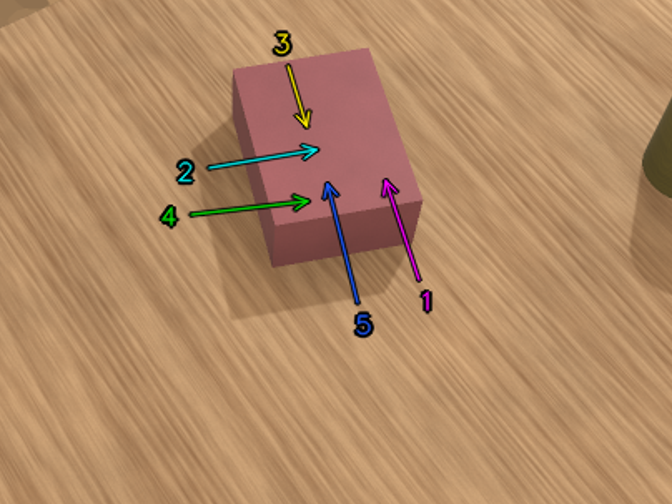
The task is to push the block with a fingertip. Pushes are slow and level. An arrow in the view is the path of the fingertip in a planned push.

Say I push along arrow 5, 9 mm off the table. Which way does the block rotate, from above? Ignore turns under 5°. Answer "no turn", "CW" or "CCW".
no turn
